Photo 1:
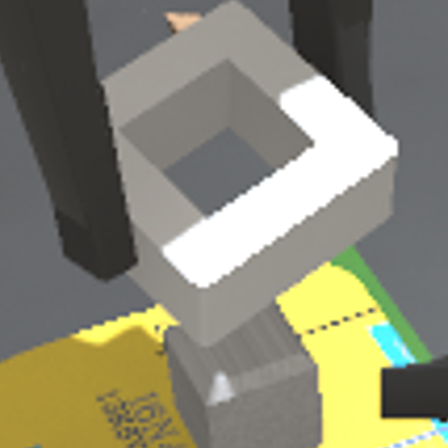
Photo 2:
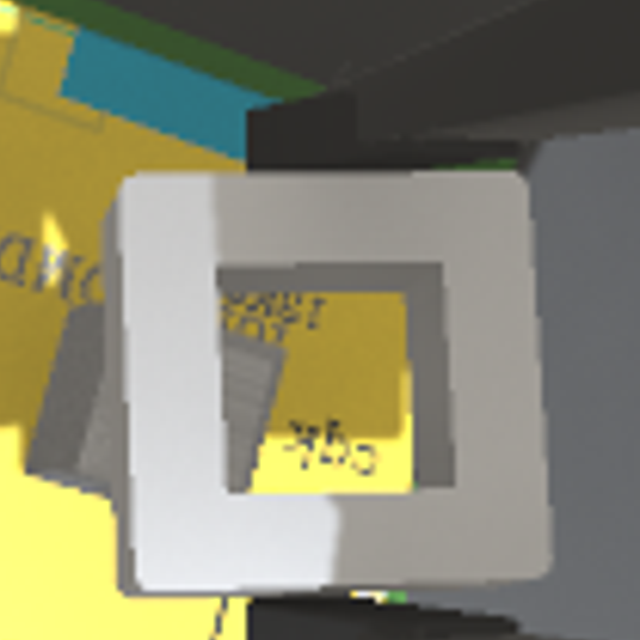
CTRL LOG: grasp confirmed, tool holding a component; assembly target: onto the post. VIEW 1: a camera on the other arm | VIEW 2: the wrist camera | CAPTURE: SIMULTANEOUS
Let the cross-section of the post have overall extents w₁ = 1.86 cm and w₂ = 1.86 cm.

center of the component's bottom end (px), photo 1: (220, 203)
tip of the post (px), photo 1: (238, 338)
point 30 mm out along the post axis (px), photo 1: (218, 183)
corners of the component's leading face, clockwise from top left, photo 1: (45, 191), (235, 67), (395, 214), (204, 352)
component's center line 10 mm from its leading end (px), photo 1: (219, 158)
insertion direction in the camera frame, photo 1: [0.06, 0.68, 0.74]
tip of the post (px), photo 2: (191, 409)
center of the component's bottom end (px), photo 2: (303, 399)
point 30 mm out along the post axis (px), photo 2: (317, 396)
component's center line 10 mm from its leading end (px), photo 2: (325, 384)
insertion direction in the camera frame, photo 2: [-0.37, 0.05, 0.93]
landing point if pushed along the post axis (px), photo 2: (194, 410)
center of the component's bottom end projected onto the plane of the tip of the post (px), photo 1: (237, 337)
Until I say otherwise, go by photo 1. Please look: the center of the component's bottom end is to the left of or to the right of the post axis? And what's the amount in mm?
0.1 mm left
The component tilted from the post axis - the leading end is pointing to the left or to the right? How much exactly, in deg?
3.2° left
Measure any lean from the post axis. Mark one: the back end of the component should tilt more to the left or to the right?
left
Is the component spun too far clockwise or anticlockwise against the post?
anticlockwise
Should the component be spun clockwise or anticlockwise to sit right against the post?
clockwise
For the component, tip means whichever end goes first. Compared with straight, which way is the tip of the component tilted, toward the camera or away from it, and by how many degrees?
Away from the camera, 14.2°
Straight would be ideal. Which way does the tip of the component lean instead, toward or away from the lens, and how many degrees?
Away from the lens, 14.2°
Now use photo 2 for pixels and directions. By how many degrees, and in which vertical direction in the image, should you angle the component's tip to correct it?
6.5° up
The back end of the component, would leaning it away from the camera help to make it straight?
Yes
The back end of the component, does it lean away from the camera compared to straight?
No
